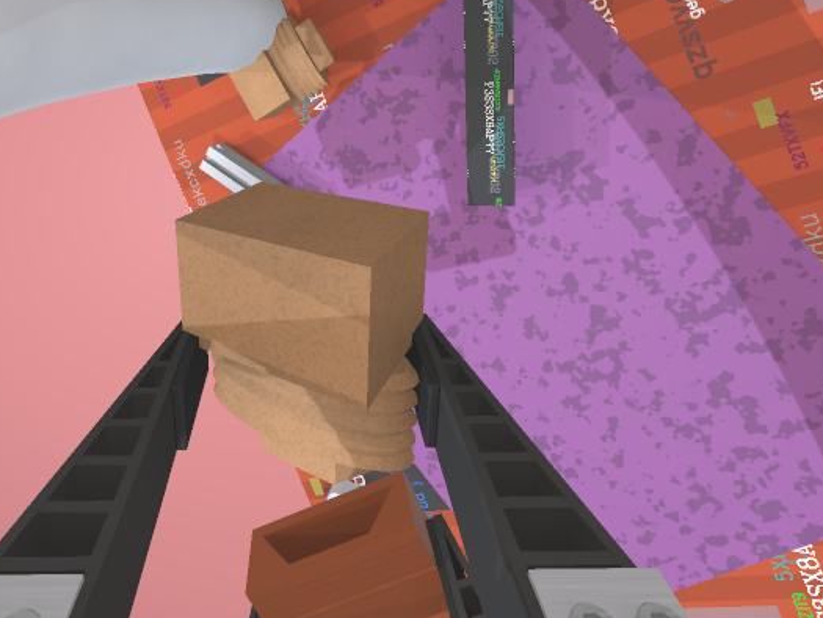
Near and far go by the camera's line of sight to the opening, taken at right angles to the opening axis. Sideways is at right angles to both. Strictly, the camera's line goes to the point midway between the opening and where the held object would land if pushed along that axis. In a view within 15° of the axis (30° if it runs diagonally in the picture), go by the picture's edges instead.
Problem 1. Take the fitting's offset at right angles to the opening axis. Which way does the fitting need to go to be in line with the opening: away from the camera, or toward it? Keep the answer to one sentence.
It needs to go away from the camera.
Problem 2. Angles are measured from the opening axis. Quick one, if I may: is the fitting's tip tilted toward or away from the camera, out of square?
Away
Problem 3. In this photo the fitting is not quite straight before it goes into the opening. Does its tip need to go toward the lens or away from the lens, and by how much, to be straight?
Toward the lens, 12°
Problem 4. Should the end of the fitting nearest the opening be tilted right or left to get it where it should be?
right
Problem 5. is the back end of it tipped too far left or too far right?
right
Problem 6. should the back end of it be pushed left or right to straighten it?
left
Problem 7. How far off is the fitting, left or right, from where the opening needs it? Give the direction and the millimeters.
4.4 mm right
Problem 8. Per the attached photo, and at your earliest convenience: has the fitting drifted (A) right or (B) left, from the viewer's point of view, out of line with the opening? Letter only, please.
A
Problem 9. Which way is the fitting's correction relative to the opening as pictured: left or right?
Left
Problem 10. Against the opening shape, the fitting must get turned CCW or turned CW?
CCW
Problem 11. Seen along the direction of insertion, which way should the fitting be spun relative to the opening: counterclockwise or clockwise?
It should be spun counterclockwise.
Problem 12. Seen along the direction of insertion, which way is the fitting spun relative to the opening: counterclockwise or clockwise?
It's spun clockwise.
